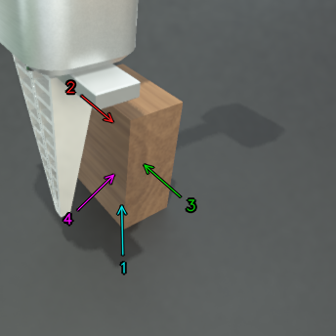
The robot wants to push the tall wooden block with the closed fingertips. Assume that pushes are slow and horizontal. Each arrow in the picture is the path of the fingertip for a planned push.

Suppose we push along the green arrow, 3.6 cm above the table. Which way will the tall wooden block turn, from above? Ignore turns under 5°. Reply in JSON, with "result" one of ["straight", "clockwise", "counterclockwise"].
{"result": "straight"}
